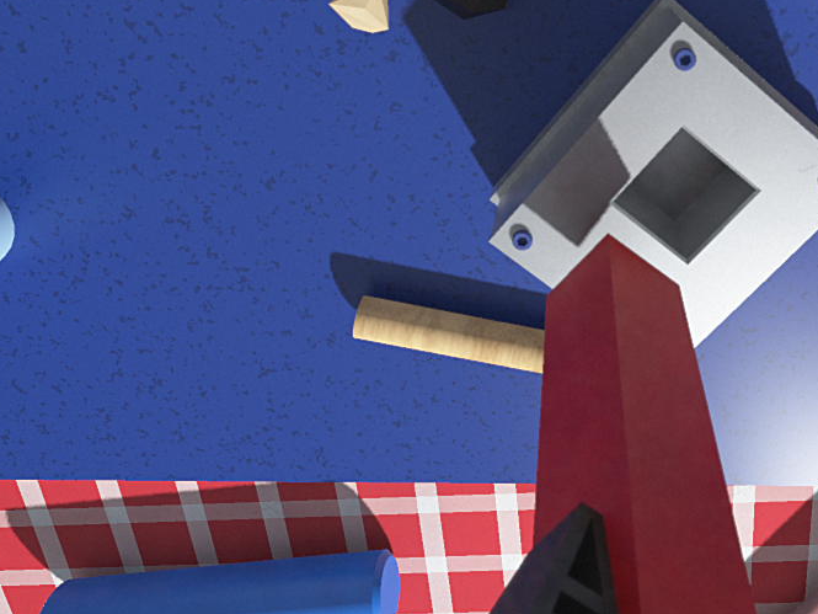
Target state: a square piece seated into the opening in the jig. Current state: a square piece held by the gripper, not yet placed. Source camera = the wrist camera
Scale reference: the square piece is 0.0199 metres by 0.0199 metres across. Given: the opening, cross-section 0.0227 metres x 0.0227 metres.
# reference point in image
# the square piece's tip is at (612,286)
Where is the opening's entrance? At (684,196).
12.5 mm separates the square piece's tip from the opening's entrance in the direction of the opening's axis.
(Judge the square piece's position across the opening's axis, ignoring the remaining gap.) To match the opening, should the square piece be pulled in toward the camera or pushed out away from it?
Pulled in
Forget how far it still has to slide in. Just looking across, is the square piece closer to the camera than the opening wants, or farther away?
farther away
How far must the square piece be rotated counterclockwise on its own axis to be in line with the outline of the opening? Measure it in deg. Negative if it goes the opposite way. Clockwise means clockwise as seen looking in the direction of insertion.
0
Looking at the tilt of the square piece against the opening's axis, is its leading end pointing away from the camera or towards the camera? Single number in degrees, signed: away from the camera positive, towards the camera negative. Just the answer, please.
-5
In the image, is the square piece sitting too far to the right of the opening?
No
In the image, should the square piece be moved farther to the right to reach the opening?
Yes
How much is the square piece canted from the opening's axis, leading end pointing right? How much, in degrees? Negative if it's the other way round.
1
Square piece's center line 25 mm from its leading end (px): (619,366)
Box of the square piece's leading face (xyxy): [554, 236, 670, 333]
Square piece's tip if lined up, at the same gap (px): (693,220)
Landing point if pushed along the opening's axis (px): (609,259)
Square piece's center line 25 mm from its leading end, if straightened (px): (619,356)
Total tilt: 5°
